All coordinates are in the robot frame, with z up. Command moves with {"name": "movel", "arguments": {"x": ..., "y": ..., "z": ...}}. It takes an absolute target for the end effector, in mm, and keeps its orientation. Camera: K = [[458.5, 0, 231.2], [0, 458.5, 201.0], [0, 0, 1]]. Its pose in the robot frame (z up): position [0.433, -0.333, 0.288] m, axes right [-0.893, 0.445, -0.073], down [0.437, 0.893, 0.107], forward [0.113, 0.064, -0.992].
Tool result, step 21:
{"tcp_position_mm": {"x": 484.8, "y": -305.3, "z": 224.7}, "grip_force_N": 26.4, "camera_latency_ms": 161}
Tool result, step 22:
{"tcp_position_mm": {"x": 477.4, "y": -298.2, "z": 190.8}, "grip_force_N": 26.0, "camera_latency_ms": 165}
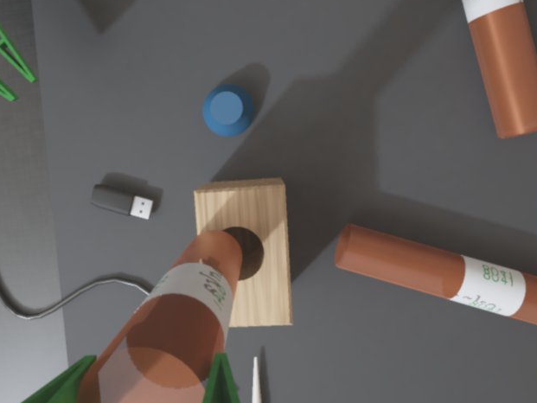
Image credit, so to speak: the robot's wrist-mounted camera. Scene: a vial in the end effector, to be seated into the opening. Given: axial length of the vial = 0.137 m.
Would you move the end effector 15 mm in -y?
{"name": "movel", "arguments": {"x": 477.4, "y": -313.2, "z": 190.8}}

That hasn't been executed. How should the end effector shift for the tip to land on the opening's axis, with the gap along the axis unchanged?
{"name": "movel", "arguments": {"x": 467.7, "y": -294.2, "z": 190.8}}

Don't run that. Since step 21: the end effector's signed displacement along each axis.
{"x": -7.4, "y": 7.1, "z": -33.9}
